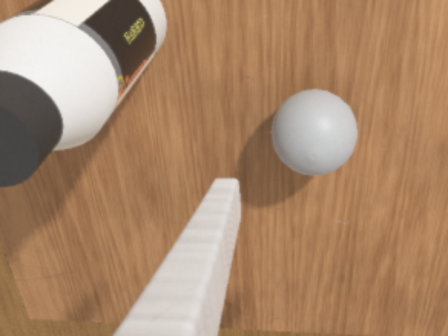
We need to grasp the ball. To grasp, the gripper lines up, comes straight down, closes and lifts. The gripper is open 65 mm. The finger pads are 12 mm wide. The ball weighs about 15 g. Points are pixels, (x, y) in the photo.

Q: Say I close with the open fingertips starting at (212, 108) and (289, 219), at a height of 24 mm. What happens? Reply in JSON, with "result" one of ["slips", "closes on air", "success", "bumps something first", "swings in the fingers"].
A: {"result": "closes on air"}
